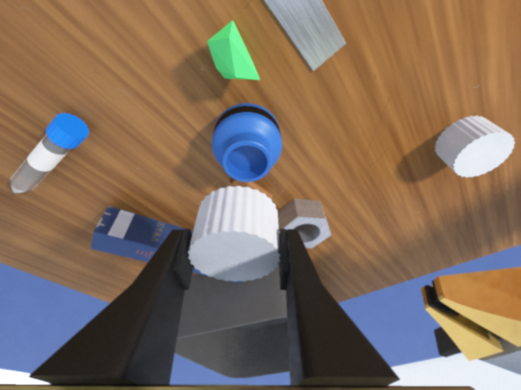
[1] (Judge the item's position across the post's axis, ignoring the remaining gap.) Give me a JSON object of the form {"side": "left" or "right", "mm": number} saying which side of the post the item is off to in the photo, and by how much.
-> {"side": "left", "mm": 4}
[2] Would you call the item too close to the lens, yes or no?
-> Yes
